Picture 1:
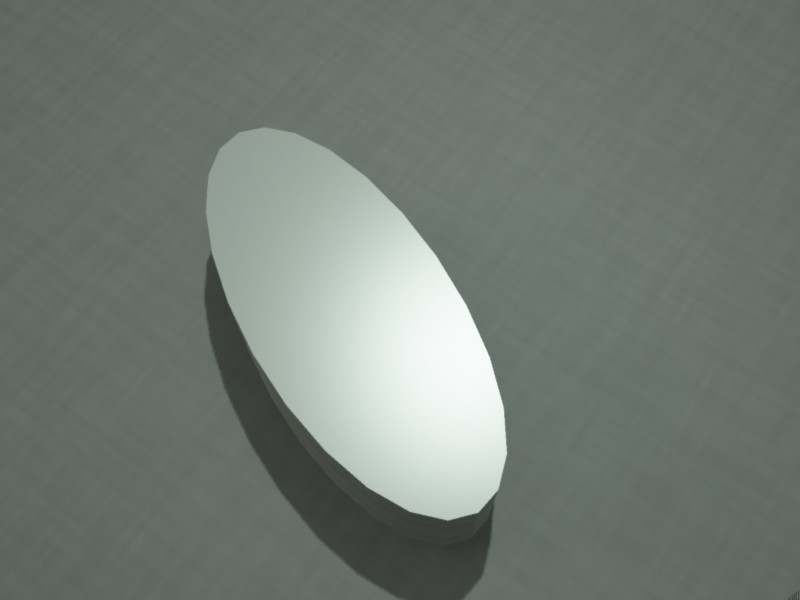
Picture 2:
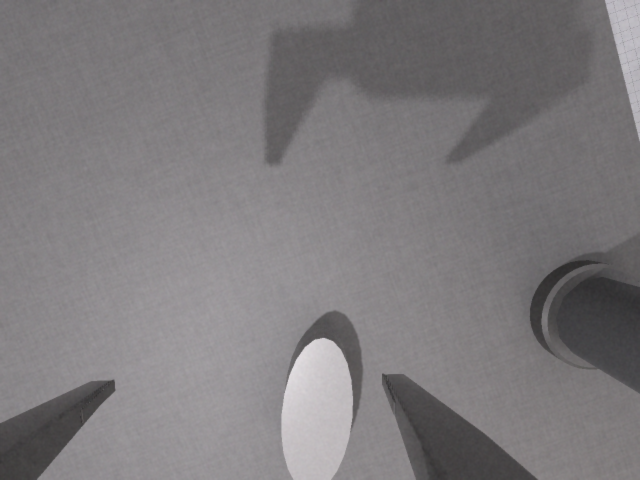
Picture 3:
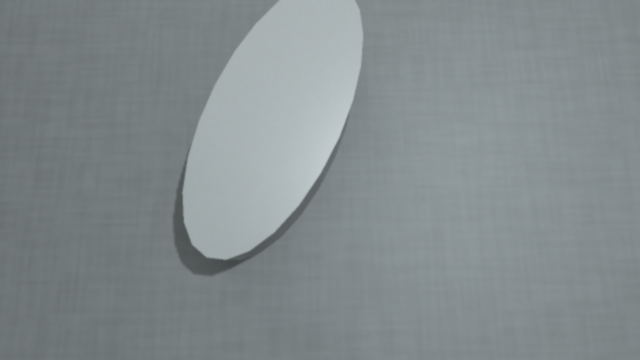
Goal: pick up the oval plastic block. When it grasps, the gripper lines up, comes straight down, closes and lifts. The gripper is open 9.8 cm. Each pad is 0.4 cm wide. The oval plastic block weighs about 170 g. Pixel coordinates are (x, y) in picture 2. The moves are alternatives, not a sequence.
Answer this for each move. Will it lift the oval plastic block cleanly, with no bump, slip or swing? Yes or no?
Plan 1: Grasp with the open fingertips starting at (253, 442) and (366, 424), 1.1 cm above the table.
Yes
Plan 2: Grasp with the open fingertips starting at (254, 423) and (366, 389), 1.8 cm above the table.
Yes
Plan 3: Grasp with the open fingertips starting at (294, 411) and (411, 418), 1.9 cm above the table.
No
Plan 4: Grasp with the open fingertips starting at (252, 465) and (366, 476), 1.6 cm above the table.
No
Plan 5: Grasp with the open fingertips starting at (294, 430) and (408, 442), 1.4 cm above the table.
No
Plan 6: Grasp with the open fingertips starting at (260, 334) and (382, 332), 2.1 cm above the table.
No
